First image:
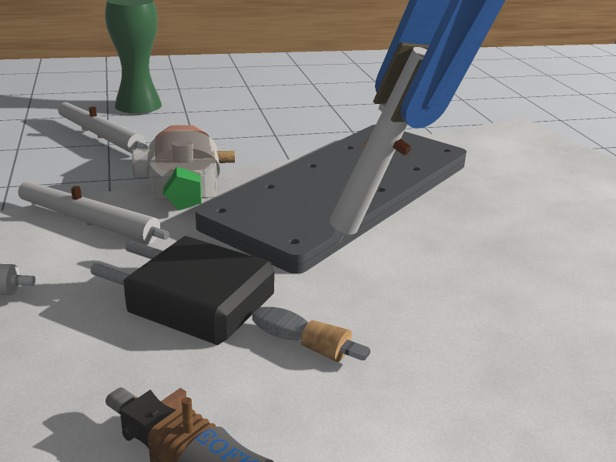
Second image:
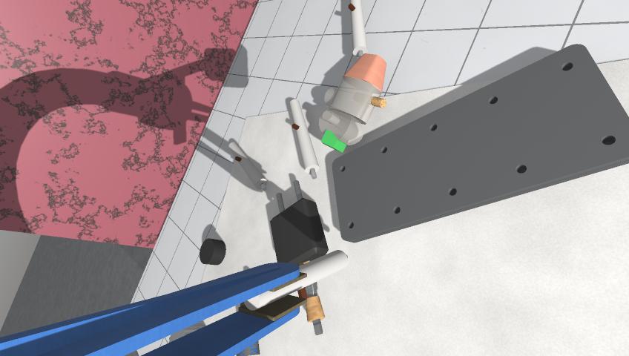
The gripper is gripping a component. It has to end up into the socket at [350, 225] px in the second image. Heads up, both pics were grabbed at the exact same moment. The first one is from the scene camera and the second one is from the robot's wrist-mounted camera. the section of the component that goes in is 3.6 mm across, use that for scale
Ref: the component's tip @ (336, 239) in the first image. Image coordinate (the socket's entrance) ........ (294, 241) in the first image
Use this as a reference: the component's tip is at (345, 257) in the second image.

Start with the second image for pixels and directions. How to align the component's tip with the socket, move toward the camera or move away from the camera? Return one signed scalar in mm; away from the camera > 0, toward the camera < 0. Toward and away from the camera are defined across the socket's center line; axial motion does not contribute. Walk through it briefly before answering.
The second image: tip at (345, 257), socket at (350, 225)
The first image: tip at (336, 239), socket at (294, 241)
Let g be the gap along the axis, d the offset away from the second image's camera, and s the offset downward in the second image
s ≈ 18.9 mm
In the second image it looks -1.9 mm out along the axis: 0.59 g + 0.8 d - 0.06 s = -1.9
In the first image it looks 1.3 mm out along the axis: 0.87 g - 0.23 d - 0.44 s = 1.3
Solving: g = 9.0 mm, d = -7.6 mm
So: +7.6
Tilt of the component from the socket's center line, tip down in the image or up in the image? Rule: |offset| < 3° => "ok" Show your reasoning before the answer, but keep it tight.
Tip at (345, 257)
50 mm back along its center line: (293, 280)
If it were straight, that would be at (281, 245)
The difference has a component of 29.3 px down in the image
At about 2.31 px/mm, that's 29.3 / 2.31 = 12.7 mm
Its rear end leans asin(12.7 / 50) = 15° that way, so its tip points up in the image
So: up
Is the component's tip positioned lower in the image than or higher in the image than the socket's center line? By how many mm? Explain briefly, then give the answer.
Tip at (345, 257), socket at (350, 225)
Gap along the axis ≈ 9.0 mm
Pushed straight in, it lands at (354, 258)
Its miss has a component of 32.0 px down in the image
Scale that way ≈ 1.69 px/mm
Offset = 32.0 / 1.69 = 18.9 mm
So: lower, 18.9 mm
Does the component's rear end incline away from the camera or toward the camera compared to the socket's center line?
toward
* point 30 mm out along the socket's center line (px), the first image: (296, 170)
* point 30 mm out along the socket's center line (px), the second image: (319, 215)
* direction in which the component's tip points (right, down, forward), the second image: [0.52, 0.00, 0.85]
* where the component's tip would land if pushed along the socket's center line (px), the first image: (334, 260)
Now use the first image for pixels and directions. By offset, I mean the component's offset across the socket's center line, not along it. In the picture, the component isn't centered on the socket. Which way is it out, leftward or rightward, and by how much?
Rightward, 15.9 mm
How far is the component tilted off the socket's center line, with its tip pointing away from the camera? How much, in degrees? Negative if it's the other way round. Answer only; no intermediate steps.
+7
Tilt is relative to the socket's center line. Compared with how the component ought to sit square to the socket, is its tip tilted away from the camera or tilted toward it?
Away from the camera
